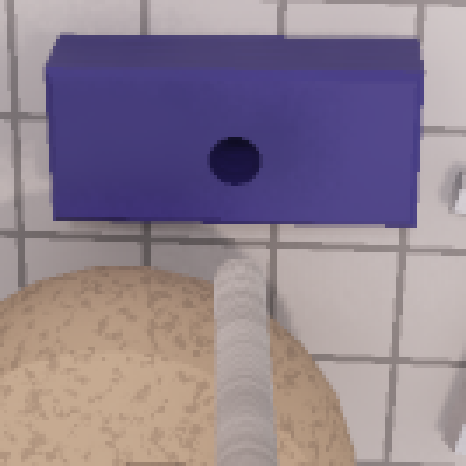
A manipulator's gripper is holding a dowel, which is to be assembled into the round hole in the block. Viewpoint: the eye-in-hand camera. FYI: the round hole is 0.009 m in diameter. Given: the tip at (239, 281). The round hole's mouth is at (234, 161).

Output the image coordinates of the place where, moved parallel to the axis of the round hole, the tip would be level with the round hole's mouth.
(251, 163)
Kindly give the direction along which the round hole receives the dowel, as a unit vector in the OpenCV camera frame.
[0.09, -0.44, 0.89]
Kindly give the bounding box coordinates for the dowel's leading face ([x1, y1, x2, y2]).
[214, 258, 264, 303]
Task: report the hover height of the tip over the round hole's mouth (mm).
43.1 mm
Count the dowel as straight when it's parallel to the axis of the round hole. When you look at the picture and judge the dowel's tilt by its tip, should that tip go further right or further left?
The tip should go further right.
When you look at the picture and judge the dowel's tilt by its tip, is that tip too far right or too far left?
The tip is too far left.
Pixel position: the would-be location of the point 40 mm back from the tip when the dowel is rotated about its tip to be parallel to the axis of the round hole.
(225, 431)
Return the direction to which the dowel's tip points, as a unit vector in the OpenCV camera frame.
[0.03, -0.44, 0.90]
